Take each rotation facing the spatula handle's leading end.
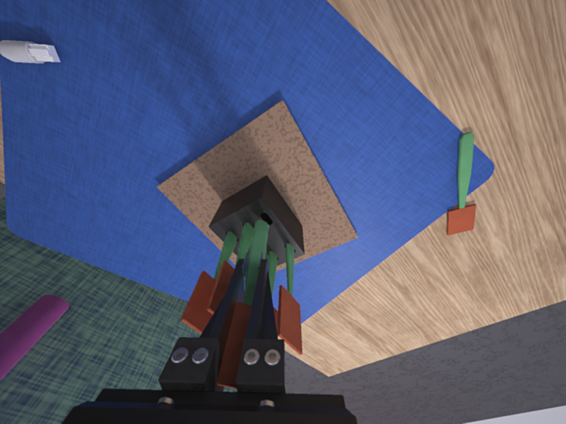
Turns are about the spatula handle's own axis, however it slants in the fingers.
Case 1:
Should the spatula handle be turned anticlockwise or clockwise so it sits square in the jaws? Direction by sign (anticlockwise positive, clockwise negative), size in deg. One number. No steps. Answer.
-25
